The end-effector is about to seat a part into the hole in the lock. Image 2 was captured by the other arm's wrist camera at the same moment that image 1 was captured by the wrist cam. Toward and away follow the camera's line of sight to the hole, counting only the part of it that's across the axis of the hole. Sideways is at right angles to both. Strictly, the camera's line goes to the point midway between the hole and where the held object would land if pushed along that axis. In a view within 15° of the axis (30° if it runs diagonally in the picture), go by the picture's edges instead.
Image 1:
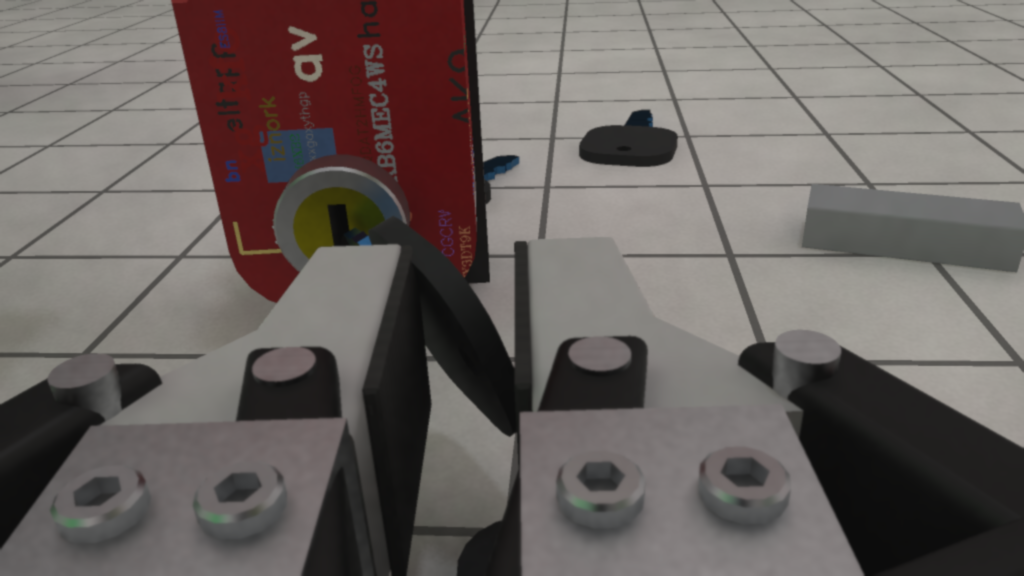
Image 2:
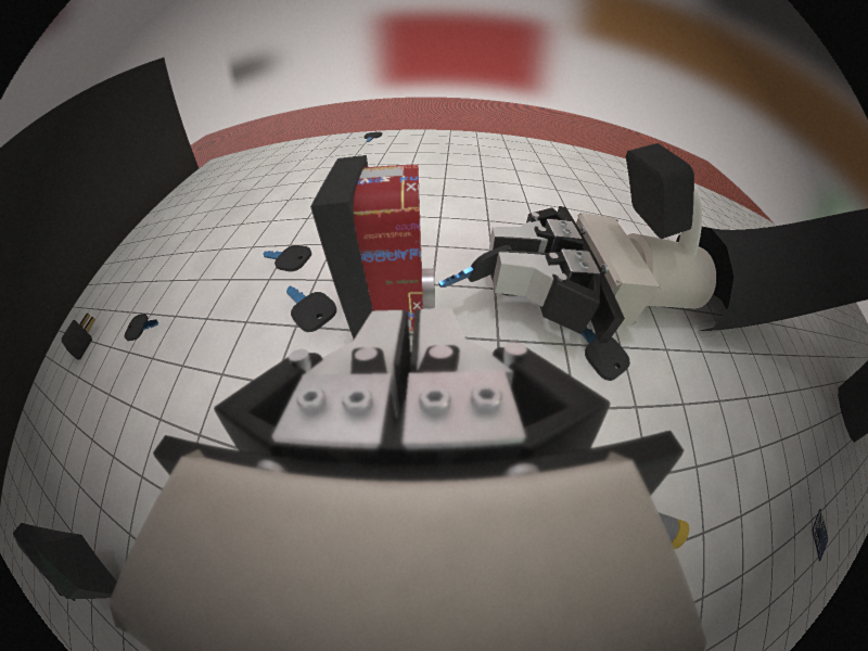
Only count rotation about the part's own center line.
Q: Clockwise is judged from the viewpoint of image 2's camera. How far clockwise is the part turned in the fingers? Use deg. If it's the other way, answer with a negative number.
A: 19

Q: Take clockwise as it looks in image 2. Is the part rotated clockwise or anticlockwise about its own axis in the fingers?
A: Clockwise

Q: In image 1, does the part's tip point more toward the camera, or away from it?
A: Away

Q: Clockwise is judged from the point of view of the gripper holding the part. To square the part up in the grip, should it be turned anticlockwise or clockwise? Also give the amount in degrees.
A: Clockwise, 19°
